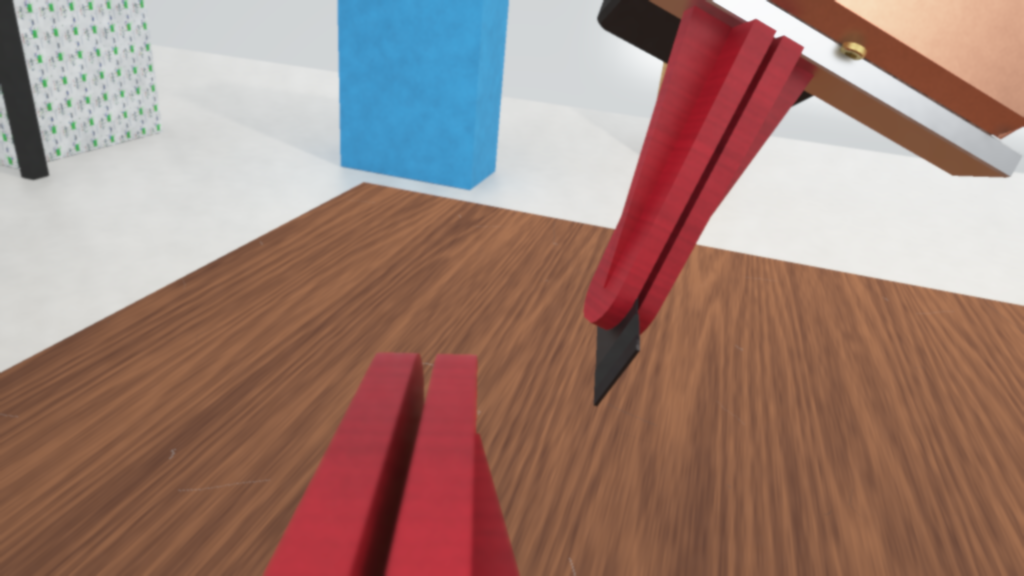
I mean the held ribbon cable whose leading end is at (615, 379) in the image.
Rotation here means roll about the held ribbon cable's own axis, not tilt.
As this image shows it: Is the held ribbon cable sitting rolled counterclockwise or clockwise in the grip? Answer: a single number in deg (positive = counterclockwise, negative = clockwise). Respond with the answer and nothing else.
4.9
